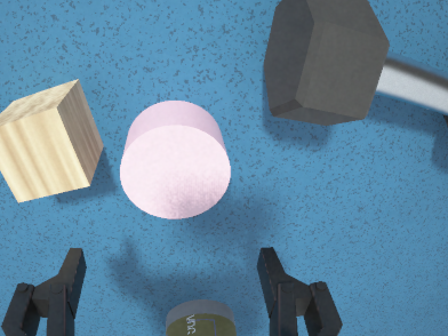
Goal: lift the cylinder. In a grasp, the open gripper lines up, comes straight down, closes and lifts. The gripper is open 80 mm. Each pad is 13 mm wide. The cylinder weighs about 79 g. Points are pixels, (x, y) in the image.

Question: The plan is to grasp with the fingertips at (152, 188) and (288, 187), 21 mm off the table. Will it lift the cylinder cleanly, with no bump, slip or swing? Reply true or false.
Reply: false
